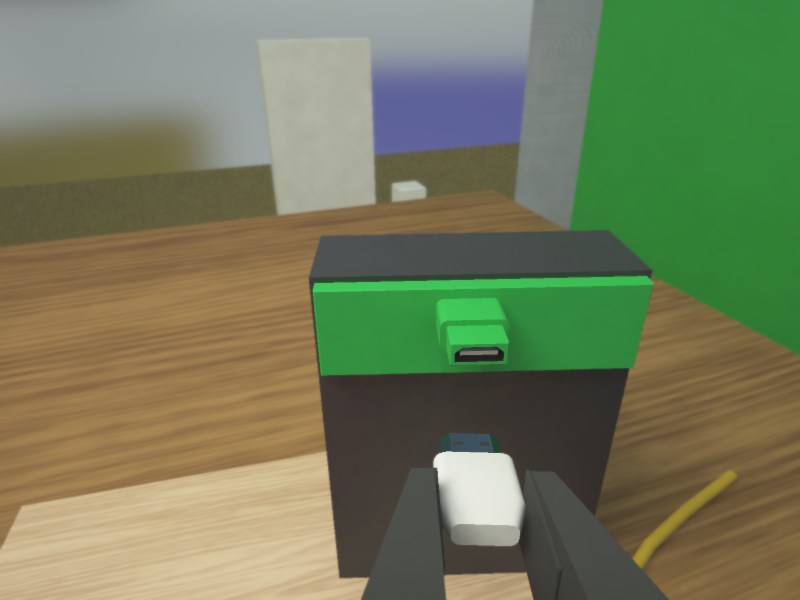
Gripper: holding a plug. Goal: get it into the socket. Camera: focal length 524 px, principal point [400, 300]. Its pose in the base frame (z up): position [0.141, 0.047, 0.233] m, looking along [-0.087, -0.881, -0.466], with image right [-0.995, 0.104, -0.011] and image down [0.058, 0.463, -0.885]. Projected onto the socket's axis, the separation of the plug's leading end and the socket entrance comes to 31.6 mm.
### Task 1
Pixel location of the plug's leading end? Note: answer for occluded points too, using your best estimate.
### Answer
[468, 440]

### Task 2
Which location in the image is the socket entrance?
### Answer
[479, 354]

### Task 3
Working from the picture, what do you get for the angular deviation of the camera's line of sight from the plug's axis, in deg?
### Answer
36°

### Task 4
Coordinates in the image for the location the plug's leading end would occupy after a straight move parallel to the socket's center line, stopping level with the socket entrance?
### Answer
[453, 366]

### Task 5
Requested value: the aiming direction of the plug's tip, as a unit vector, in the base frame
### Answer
[-0.12, -0.98, -0.13]

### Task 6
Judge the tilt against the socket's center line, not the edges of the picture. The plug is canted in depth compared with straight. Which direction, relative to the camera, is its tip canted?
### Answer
Away from the camera

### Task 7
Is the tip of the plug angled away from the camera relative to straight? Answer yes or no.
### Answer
yes

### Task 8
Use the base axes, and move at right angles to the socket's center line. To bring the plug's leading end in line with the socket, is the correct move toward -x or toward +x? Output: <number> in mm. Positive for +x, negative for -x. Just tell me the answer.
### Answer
-7.5

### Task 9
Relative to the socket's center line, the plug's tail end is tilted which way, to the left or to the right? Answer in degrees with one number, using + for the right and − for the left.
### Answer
0

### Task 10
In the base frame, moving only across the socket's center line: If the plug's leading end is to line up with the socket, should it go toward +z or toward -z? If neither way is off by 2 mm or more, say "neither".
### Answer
+z

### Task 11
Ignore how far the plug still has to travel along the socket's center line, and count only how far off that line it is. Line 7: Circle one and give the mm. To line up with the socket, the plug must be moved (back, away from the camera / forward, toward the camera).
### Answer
Forward, toward the camera, 2.1 mm

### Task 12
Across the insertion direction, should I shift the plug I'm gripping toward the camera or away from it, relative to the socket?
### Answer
I should shift it toward the camera.

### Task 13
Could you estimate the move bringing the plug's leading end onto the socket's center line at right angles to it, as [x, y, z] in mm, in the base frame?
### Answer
[-7.5, 0.6, 4.1]

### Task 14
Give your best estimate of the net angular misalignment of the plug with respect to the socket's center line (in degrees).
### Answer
8°
